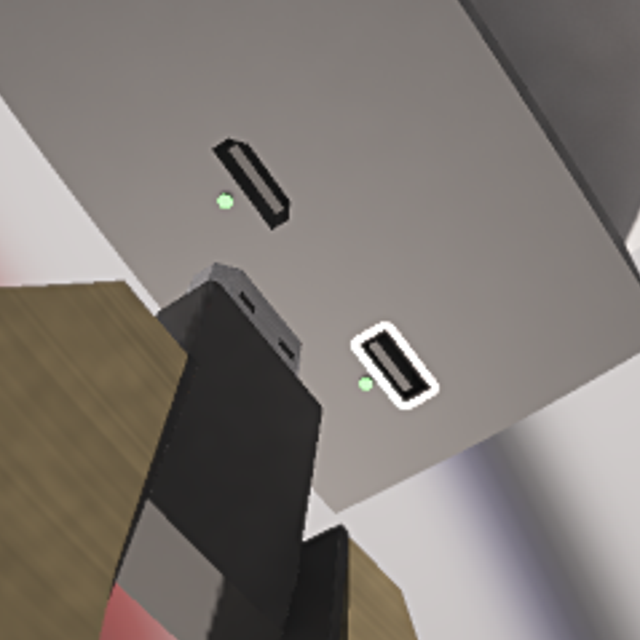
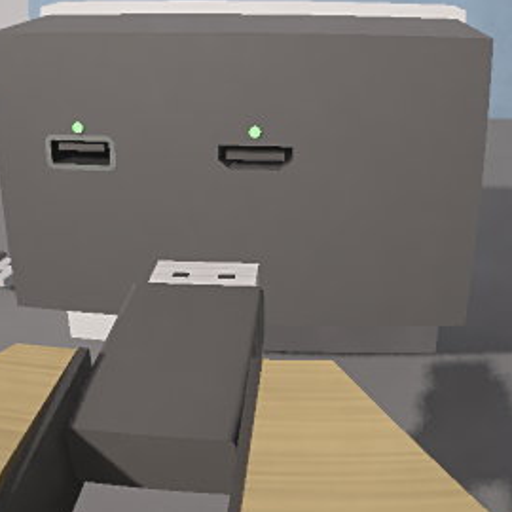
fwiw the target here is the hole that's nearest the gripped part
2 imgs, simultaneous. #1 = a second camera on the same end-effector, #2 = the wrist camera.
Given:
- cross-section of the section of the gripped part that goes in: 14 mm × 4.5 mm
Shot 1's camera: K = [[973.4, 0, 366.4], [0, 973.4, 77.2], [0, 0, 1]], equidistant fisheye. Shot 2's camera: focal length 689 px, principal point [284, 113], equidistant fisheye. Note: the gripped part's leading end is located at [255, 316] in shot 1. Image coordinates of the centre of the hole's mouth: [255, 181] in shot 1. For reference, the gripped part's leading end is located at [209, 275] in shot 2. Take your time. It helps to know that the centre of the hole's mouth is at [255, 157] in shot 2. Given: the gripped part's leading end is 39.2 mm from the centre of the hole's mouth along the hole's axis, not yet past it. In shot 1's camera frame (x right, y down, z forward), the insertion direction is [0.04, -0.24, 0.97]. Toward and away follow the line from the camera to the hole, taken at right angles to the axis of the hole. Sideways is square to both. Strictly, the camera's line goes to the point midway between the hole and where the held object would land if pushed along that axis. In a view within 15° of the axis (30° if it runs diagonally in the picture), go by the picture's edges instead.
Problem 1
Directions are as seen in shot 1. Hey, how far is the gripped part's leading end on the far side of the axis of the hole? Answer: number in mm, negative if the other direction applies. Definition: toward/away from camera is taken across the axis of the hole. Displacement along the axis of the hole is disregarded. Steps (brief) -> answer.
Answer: Shot 1: tip at [255, 316], hole at [255, 181]
Shot 2: tip at [209, 275], hole at [255, 157]
Let g be the gap along the axis, d the offset away from shot 1's camera, and s the offset to the right in shot 1
s ≈ 5.4 mm
In shot 1 it looks 12.4 mm out along the axis: 0.38 g + 0.93 d - 0.05 s = 12.4
In shot 2 it looks 17.6 mm out along the axis: 0.32 g - 0.61 d + 0.72 s = 17.6
Solving: g = 38.7 mm, d = -2.2 mm
Answer: -2.2

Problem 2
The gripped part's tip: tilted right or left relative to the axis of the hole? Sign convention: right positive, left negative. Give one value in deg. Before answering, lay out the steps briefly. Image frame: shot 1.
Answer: Tip at [255, 316]
30 mm back along its center line: [195, 505]
If it were straight, that would be at [195, 505]
The difference has a component of 0.0 px left
At about 13.79 px/mm, that's 0.0 / 13.79 = 0.0 mm
Its tail end leans asin(0.0 / 30) = 0° that way
Answer: 0
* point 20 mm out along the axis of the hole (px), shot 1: [230, 239]
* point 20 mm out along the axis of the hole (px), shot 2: [244, 195]
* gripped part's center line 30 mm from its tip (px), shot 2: [168, 408]
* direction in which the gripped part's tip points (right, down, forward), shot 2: [0.04, -0.24, 0.97]
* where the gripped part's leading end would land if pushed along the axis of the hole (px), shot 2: [238, 181]
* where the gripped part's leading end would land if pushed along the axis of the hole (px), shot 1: [297, 181]

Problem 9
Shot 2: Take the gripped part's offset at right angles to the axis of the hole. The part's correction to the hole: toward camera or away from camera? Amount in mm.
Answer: Toward camera, 5.6 mm.
